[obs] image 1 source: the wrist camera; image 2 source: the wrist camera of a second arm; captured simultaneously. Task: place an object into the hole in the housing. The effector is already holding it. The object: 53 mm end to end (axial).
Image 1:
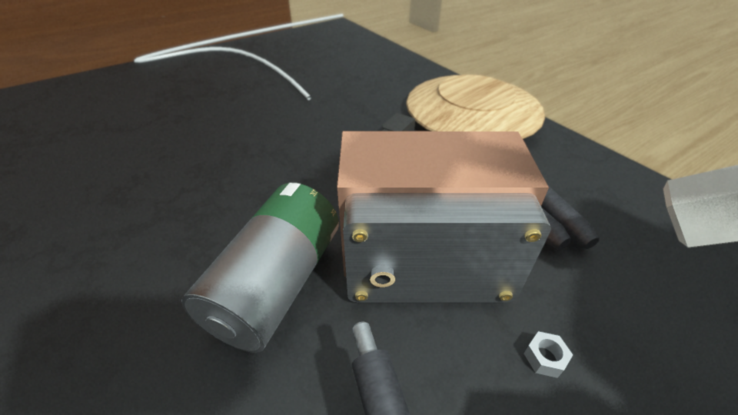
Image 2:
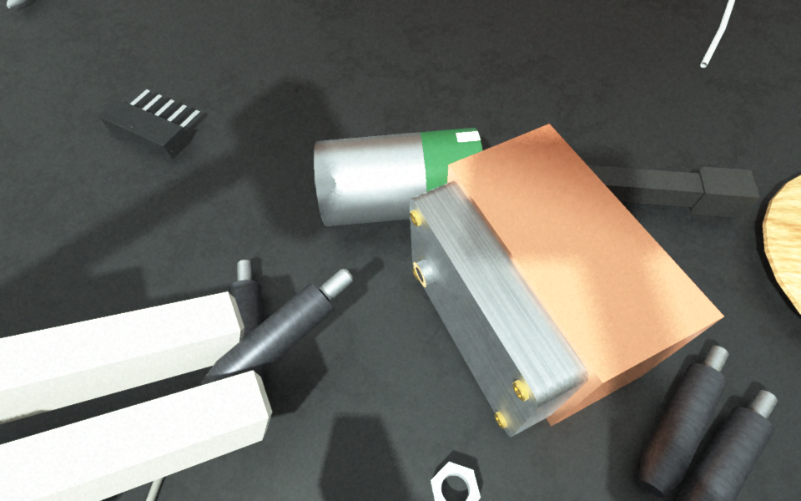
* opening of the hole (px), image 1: (382, 279)
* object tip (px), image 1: (359, 324)
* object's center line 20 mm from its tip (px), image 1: (380, 390)
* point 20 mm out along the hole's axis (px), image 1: (384, 330)
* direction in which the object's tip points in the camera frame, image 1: [-0.29, -0.70, 0.65]
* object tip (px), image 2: (349, 273)
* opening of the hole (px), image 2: (419, 274)
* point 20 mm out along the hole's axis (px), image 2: (364, 299)
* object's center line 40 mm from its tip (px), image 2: (246, 361)
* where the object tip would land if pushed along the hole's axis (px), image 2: (408, 247)
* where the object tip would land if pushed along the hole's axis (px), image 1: (360, 270)
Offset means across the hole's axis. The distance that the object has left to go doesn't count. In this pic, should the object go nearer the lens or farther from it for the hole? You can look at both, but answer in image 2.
Farther
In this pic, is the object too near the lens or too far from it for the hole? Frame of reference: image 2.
Too near
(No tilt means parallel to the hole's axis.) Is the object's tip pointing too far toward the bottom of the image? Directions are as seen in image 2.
No
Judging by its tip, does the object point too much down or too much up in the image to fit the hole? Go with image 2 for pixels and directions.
up
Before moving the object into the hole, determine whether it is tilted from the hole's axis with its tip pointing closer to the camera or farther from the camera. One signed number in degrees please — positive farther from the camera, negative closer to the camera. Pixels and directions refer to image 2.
5
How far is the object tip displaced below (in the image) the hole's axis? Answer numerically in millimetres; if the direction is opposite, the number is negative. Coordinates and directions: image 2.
-9.5
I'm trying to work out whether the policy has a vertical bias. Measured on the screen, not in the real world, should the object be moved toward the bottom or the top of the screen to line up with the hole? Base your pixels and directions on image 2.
Bottom
